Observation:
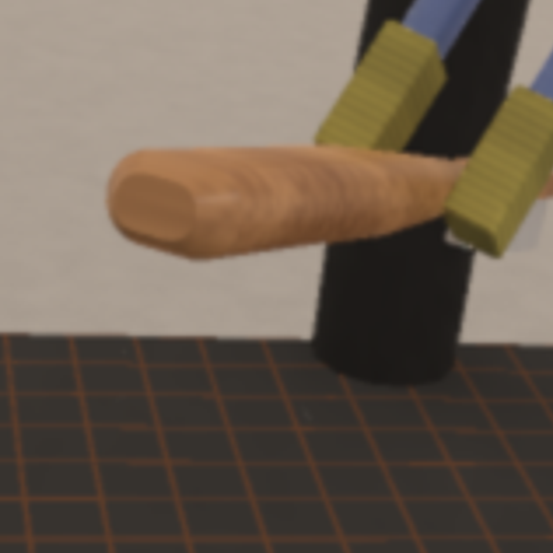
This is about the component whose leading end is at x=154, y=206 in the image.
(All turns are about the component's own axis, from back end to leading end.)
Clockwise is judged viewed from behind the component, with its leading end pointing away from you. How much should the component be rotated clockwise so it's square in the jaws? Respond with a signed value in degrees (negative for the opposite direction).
-12
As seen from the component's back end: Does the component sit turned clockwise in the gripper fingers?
Yes
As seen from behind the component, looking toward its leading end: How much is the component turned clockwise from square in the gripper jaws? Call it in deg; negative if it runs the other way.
12
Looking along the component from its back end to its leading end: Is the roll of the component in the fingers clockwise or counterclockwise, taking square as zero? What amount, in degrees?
Clockwise, 12°
